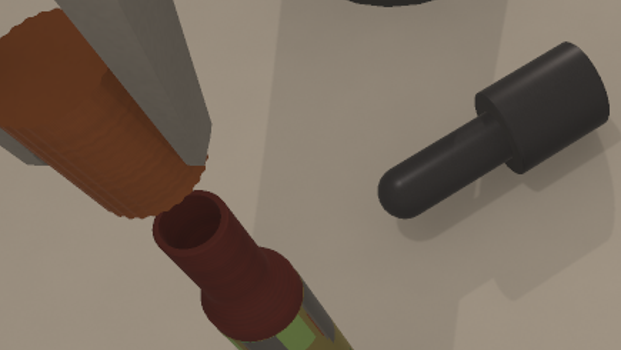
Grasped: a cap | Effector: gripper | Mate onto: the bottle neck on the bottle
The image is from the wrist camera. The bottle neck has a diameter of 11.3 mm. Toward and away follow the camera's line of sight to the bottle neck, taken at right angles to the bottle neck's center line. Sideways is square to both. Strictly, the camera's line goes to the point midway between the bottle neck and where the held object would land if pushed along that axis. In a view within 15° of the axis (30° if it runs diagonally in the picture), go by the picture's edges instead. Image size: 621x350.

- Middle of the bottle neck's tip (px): (189, 221)
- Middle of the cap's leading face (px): (150, 164)
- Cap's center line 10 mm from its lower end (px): (99, 117)
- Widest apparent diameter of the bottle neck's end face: 80 px
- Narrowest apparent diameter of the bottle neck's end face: 62 px
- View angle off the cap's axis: 48°
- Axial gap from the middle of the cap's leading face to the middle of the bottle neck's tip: 11.4 mm
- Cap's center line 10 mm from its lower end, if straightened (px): (107, 114)
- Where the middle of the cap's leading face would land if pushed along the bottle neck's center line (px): (191, 213)
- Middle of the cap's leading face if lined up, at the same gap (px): (148, 174)

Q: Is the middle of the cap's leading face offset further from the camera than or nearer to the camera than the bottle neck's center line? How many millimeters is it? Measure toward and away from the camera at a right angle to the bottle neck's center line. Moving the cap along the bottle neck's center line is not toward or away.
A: 1.0 mm further

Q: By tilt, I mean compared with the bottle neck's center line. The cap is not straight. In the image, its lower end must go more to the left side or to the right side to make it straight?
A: left

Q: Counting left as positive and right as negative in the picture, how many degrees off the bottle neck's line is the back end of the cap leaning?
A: 6°
